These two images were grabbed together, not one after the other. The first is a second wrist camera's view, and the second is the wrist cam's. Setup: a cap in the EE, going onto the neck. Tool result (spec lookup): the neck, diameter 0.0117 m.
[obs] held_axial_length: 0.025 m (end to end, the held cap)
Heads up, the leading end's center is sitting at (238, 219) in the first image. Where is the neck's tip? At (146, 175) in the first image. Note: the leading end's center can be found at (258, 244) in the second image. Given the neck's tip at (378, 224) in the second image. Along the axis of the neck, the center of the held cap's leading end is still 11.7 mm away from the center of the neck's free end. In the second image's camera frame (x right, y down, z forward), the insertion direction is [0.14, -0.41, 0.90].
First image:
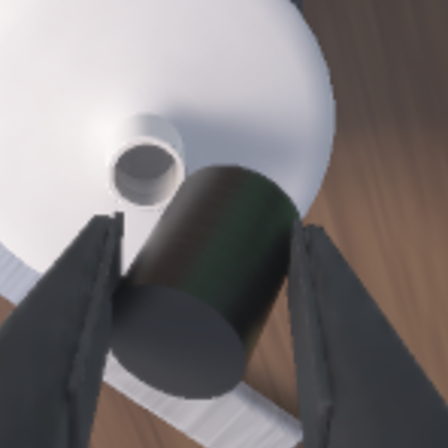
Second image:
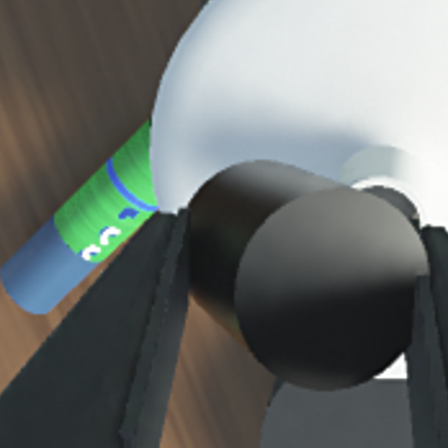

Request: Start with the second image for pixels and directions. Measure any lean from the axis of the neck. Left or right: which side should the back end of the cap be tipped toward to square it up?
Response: Left
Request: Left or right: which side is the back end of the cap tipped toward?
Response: Right
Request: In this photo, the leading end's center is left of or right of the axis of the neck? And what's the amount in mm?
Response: left, 12 mm
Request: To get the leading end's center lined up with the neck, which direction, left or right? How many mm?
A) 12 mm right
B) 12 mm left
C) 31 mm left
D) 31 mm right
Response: A
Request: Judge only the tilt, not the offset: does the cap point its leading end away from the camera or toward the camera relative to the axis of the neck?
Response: away
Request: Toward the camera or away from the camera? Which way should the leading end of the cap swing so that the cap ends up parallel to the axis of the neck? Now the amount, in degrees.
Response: toward, 19 degrees
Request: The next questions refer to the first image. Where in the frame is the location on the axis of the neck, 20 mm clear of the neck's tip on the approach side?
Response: (149, 234)
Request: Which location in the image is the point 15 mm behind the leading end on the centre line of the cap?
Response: (200, 291)
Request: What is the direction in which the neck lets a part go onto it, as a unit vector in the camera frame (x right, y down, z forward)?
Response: [-0.05, -0.43, 0.90]
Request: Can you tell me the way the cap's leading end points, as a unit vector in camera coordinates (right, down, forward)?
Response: [0.36, -0.61, 0.71]
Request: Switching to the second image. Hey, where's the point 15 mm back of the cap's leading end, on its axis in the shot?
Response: (301, 270)
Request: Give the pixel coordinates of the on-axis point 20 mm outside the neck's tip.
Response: (367, 303)
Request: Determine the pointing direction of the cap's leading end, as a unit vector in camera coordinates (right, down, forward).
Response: [-0.27, -0.17, 0.95]
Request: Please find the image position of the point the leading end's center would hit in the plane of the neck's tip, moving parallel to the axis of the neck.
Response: (273, 203)
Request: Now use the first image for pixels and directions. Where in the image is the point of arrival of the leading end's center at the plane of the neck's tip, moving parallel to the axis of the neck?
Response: (229, 186)
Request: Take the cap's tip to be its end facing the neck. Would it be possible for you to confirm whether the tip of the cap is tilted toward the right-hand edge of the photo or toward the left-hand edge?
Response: It is tilted toward the right-hand edge.
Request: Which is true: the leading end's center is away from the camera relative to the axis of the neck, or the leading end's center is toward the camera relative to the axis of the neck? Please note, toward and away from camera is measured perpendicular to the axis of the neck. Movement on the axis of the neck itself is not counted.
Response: away
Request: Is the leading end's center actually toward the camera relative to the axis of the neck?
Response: no
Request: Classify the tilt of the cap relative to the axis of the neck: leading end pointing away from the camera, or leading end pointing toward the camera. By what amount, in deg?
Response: toward, 11 degrees
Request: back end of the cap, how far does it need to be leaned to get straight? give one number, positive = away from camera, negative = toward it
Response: -11°
